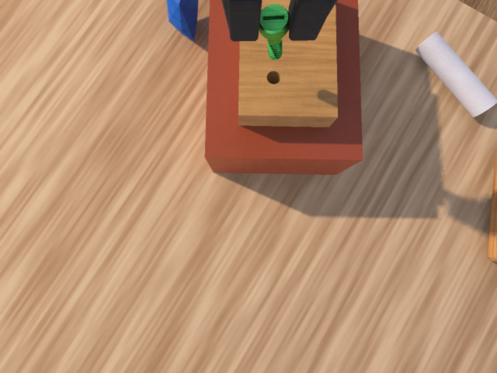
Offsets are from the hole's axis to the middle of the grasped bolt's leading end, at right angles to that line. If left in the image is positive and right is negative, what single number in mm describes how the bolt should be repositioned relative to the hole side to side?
-1 mm
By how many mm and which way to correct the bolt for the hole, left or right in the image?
1 mm right
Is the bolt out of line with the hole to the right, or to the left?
left
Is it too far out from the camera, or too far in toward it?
Too far out from the camera, 2 mm.
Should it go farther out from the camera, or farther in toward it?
Farther in toward the camera, 2 mm.
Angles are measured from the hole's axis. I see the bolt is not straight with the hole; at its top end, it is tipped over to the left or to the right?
It is tipped to the left.
